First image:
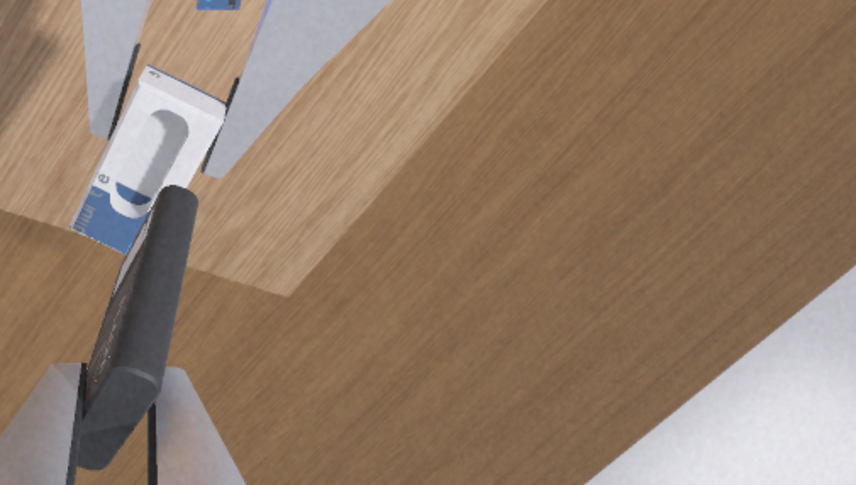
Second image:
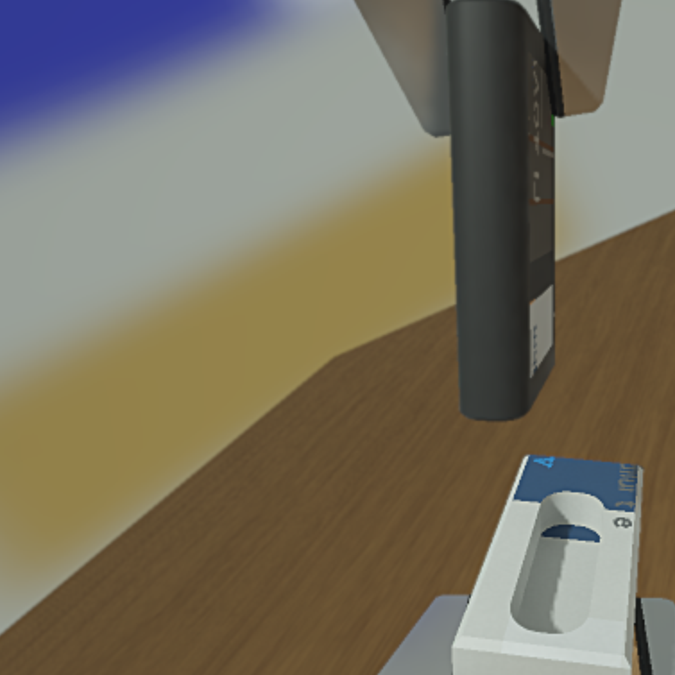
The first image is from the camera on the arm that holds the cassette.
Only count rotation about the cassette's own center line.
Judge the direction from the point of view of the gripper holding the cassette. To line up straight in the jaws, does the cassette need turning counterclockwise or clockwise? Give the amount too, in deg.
counterclockwise, 17°
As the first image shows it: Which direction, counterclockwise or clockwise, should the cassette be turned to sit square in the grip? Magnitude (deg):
counterclockwise, 17°
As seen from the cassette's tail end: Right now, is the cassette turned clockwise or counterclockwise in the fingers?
clockwise
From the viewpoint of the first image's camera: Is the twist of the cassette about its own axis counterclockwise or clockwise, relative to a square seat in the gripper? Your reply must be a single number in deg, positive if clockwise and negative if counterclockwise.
+17
